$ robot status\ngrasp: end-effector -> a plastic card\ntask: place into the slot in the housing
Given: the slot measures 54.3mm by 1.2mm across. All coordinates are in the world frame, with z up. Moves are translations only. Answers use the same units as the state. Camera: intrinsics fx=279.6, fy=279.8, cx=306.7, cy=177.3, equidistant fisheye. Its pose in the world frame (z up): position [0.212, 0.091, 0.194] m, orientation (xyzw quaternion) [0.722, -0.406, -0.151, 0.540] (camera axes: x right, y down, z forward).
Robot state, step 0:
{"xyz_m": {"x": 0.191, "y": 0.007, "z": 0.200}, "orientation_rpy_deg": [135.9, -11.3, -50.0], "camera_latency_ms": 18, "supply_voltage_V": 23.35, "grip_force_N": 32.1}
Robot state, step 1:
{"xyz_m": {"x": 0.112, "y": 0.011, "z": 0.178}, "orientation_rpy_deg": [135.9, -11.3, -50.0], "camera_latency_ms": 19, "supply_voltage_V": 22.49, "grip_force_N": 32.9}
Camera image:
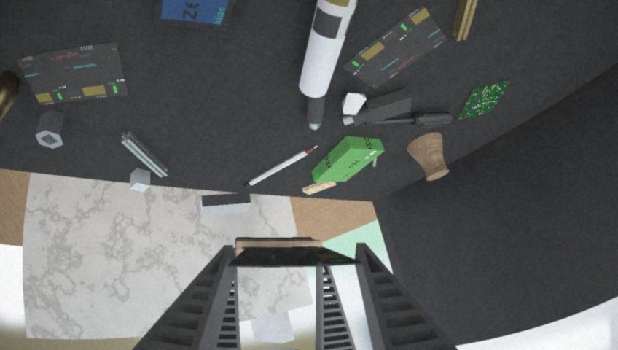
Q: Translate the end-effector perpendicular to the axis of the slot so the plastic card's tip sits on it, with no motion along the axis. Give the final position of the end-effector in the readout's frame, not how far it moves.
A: {"x": 0.111, "y": 0.013, "z": 0.178}
